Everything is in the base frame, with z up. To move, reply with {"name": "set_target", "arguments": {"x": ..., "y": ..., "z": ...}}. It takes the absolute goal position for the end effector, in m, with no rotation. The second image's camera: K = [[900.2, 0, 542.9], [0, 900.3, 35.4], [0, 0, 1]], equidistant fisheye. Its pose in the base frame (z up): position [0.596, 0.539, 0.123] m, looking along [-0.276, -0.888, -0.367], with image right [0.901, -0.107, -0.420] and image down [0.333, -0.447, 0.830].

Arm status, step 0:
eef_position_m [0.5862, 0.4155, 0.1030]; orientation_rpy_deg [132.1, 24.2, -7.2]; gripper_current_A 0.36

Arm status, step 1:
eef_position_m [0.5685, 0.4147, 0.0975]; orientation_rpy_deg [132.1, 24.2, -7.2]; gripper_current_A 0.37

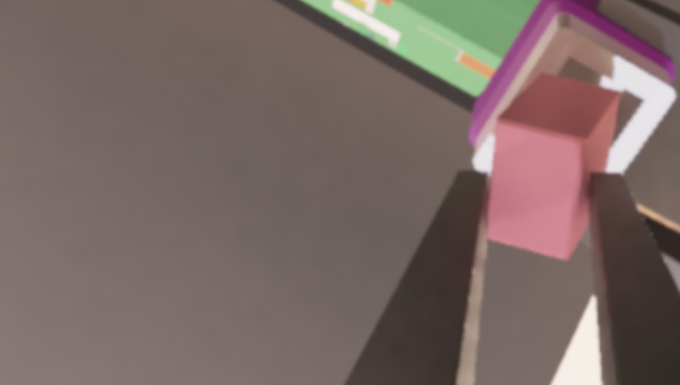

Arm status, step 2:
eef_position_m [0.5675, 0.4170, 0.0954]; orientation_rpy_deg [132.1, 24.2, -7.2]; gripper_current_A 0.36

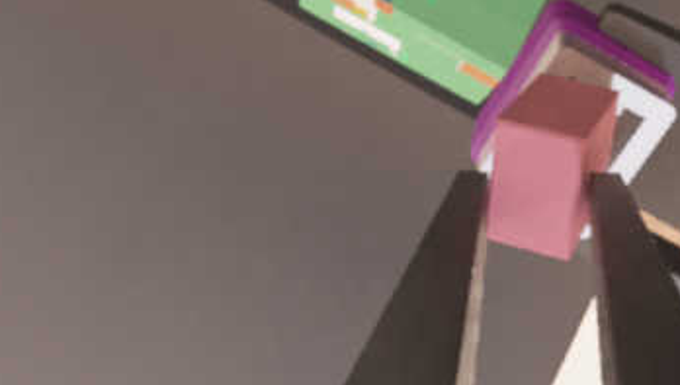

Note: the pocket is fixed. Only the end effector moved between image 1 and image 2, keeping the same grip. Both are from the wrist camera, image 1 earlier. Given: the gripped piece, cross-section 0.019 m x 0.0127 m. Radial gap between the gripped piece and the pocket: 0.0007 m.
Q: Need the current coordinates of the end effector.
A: [0.5675, 0.4170, 0.0954]
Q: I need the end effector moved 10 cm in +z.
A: {"name": "set_target", "arguments": {"x": 0.5675, "y": 0.4170, "z": 0.1954}}
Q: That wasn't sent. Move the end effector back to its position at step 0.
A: {"name": "set_target", "arguments": {"x": 0.5862, "y": 0.4155, "z": 0.1030}}
